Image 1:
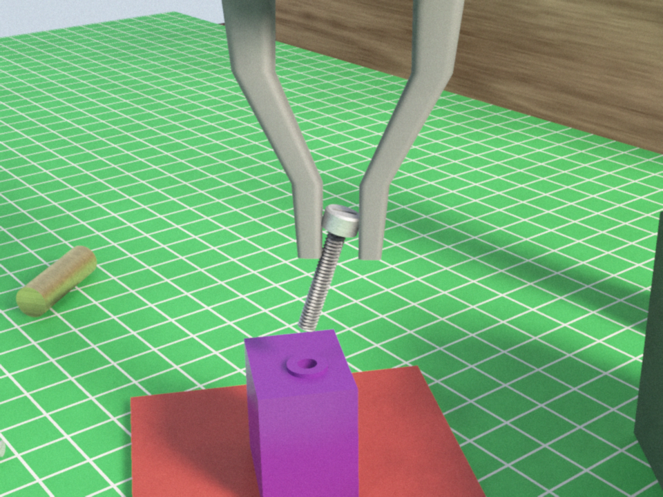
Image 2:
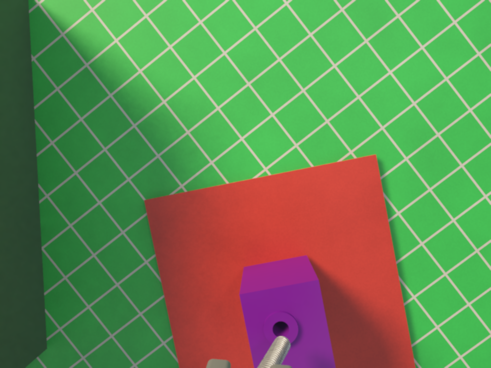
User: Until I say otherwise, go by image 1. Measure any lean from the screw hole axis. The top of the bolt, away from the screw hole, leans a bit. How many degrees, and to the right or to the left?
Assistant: 18° to the right
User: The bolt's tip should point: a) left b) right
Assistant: b
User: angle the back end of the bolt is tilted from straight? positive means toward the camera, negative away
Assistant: -2°
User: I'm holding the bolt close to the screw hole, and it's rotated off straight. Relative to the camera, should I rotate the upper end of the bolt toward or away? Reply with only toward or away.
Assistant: toward
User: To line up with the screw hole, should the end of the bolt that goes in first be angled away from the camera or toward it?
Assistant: away
